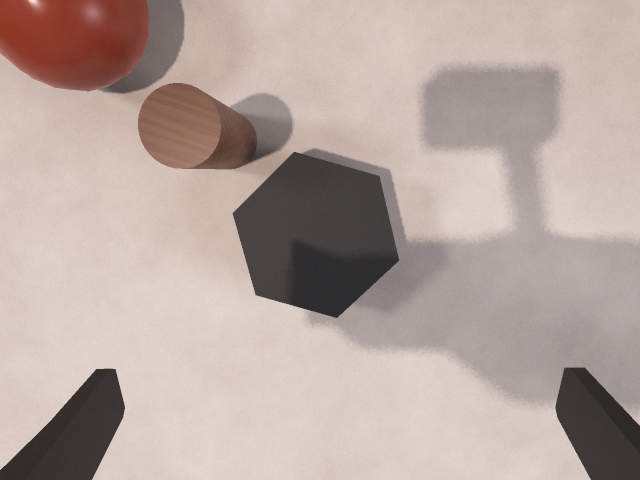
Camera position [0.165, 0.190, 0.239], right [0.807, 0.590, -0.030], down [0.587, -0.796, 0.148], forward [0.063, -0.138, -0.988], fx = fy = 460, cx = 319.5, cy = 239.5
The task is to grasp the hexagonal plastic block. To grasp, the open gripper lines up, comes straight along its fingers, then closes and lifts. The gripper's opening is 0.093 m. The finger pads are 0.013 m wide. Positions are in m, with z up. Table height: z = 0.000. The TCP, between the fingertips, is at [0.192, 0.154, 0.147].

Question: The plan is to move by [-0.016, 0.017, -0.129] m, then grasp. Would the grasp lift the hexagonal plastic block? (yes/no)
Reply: yes

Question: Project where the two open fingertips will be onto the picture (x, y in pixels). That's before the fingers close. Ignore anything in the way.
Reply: [234, 218] and [427, 216]

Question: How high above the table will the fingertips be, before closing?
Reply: 0.018 m

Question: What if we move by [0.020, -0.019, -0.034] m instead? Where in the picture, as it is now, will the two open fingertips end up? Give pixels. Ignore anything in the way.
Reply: [194, 422] and [512, 422]

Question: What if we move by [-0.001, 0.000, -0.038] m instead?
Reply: [176, 326] and [493, 324]

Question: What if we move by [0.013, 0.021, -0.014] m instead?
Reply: [239, 326] and [632, 324]

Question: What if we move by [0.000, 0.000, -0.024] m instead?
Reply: [162, 345] and [514, 344]

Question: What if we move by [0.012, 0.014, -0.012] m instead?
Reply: [215, 349] and [614, 347]

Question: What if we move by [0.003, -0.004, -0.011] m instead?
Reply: [142, 384] and [534, 384]

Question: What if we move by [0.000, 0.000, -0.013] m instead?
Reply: [145, 363] and [532, 362]
